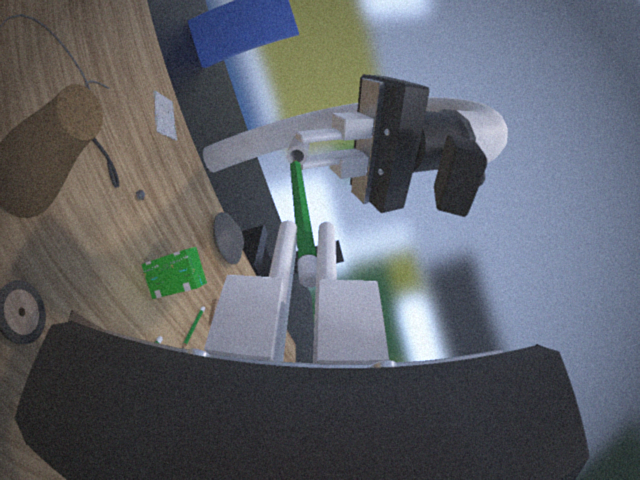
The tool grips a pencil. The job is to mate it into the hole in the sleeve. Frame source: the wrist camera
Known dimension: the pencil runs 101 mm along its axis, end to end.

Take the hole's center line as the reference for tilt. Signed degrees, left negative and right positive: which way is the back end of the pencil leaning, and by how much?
+8°
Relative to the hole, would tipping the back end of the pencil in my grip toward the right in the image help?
No
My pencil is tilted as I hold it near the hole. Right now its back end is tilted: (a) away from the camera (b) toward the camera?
b
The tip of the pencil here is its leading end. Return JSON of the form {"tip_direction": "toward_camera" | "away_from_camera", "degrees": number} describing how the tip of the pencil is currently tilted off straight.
{"tip_direction": "away_from_camera", "degrees": 3}
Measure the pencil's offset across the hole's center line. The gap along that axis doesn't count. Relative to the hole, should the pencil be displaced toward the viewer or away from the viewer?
Away from the viewer
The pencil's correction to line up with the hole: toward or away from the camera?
Away
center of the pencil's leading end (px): [294, 160]
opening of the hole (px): [296, 156]
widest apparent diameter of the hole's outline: 14 px
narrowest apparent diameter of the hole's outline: 13 px
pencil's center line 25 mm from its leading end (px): [296, 177]
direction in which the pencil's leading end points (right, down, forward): [-0.14, -0.67, 0.73]
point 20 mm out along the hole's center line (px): [293, 168]
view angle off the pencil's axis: 23 degrees
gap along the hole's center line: 16.3 mm
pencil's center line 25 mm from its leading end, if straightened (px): [289, 177]
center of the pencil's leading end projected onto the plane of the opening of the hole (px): [297, 151]
